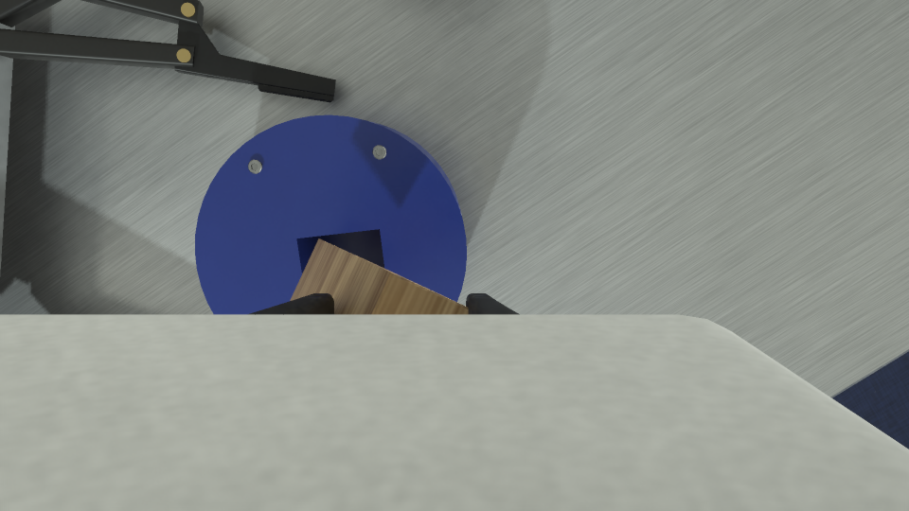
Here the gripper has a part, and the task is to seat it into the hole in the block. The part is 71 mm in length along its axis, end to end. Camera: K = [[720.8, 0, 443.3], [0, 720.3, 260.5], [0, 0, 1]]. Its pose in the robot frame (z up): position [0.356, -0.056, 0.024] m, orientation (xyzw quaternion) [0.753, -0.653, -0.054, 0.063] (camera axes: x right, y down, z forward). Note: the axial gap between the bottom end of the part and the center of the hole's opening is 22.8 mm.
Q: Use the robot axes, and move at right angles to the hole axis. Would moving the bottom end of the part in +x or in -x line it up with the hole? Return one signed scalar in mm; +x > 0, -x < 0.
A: -1.0
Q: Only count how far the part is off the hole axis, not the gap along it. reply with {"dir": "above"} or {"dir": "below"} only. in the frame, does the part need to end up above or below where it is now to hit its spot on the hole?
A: {"dir": "below"}
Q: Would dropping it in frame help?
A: Yes
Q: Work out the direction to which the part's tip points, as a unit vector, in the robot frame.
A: [-0.08, 0.35, -0.93]
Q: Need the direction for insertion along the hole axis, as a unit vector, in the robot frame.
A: [0.00, 0.00, -1.00]
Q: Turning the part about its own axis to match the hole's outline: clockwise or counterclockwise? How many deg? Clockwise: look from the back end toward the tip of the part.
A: Counterclockwise, 33 degrees
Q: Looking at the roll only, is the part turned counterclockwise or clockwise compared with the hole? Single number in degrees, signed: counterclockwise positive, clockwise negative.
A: -33
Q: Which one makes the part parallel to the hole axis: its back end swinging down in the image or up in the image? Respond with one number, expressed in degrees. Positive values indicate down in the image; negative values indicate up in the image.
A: 2
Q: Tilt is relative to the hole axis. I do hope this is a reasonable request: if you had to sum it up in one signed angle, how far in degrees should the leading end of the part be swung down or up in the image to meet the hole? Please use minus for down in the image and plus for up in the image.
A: +2°
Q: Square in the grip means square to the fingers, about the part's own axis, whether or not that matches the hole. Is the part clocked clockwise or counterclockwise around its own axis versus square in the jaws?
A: Clockwise
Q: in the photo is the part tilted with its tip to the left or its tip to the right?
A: left
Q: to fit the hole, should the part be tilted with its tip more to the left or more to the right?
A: right
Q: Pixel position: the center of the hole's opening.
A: (343, 274)
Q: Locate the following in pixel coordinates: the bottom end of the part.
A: (336, 286)
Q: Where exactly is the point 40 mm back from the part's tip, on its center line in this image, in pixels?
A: (373, 312)
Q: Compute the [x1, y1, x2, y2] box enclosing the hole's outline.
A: [296, 229, 390, 319]
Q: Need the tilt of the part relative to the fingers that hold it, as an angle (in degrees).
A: 21 degrees
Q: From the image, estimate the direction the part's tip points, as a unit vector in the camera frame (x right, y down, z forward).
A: [-0.36, -0.12, 0.92]
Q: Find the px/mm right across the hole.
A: 3.1
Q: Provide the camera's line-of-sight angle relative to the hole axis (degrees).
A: 13 degrees
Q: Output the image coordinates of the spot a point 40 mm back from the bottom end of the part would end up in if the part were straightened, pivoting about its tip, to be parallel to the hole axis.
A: (310, 320)
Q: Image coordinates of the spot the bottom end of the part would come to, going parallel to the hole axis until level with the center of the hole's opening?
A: (346, 271)
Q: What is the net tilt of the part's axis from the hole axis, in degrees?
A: 21 degrees
